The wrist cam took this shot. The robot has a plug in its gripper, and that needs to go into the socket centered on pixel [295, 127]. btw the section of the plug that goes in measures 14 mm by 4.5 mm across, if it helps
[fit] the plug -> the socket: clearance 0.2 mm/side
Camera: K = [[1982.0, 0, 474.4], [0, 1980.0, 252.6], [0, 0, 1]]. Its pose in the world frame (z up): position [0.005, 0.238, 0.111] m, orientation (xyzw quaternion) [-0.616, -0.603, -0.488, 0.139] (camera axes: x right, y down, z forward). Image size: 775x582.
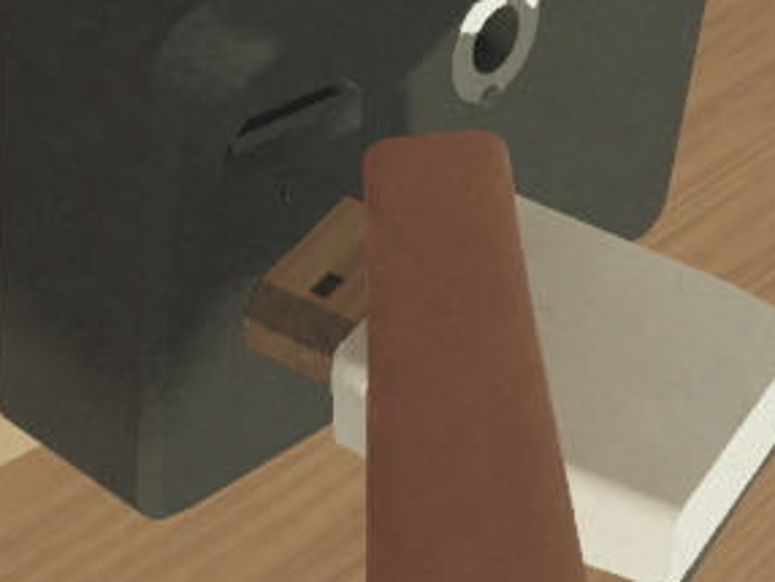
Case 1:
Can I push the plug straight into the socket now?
Not yet. Swing the plug's tail end 5° down in the image and 6° toward the camera, pivoting on its tip. Turn it 12° clockwise, as seen from its tail end. Move the plug 7.7 mm up in the image and 3.5 mm away from the camera. Then guide it straight in.
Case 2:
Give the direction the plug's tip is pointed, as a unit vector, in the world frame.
[0.02, -0.14, -0.99]
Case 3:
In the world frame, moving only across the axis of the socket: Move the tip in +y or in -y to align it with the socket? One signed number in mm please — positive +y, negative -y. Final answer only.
6.9
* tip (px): (303, 259)
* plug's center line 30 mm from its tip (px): (698, 436)
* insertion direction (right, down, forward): [-0.77, -0.42, 0.49]
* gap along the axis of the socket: 8.3 mm
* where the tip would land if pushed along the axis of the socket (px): (217, 209)
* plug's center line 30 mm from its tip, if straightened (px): (664, 467)
